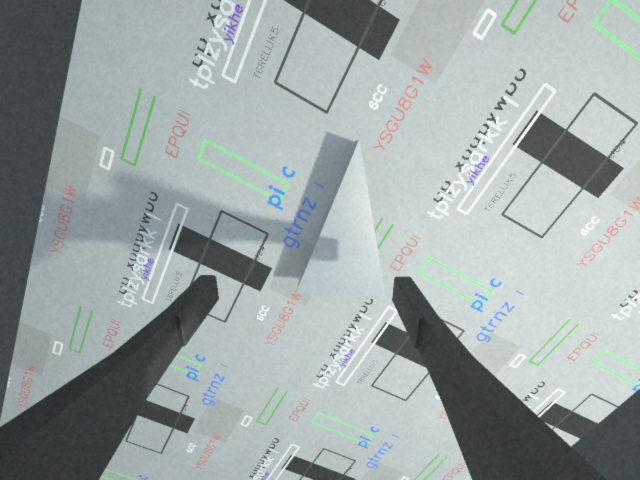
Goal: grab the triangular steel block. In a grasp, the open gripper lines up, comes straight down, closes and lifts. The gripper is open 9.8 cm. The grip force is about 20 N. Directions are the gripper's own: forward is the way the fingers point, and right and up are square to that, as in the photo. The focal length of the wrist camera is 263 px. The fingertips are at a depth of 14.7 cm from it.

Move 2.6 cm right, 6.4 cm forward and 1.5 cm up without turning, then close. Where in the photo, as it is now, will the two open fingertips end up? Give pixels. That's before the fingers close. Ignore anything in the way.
(281, 230) and (408, 231)

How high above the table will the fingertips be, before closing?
1.4 cm

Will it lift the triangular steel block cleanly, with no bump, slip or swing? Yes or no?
Yes
